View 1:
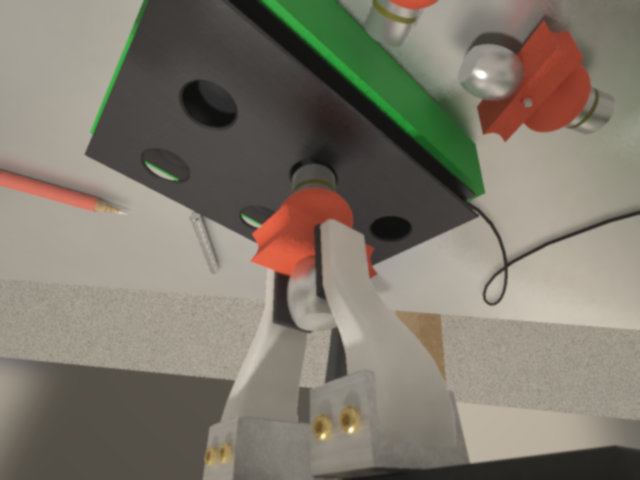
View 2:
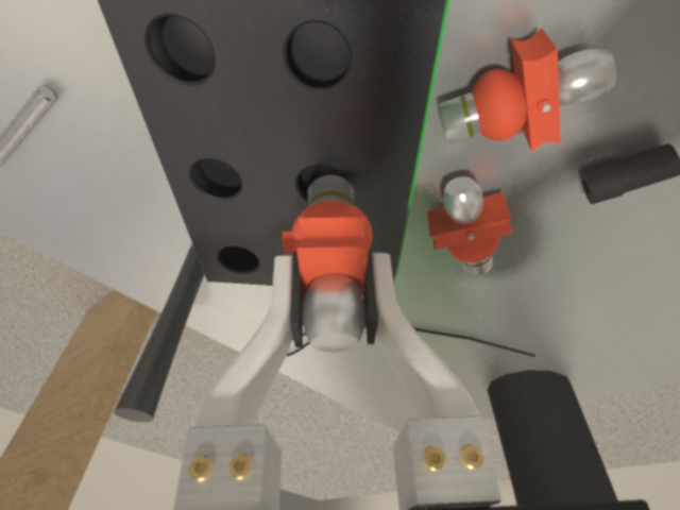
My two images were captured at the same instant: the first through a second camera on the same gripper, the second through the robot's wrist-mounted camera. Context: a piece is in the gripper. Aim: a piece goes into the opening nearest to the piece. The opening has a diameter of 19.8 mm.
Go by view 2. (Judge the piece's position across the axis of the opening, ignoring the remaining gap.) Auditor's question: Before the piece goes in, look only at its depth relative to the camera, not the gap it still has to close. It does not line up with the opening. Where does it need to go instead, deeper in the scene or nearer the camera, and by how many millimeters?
Deeper in the scene, 3.0 mm
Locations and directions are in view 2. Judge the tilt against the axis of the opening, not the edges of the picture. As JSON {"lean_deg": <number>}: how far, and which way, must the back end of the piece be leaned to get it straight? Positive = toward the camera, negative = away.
{"lean_deg": 5}
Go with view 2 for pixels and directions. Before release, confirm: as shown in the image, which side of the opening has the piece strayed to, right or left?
Right
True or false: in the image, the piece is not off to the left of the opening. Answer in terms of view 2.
True
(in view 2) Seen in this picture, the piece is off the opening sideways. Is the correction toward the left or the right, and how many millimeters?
Toward the left, 3.9 mm
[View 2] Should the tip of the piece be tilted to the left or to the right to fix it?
The tip should be tilted to the right.
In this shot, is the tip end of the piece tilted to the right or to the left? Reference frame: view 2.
It's tilted to the left.
